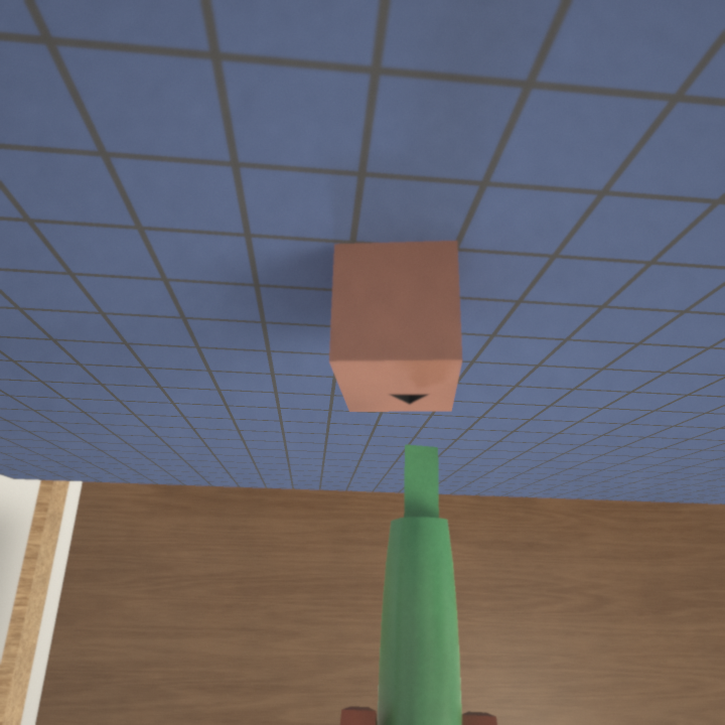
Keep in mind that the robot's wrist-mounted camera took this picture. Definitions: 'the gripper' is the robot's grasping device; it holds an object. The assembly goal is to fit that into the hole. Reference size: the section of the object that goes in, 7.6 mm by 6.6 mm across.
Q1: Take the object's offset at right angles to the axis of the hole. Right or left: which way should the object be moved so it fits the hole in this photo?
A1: left
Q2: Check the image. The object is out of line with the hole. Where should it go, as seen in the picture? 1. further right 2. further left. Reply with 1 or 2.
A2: 2
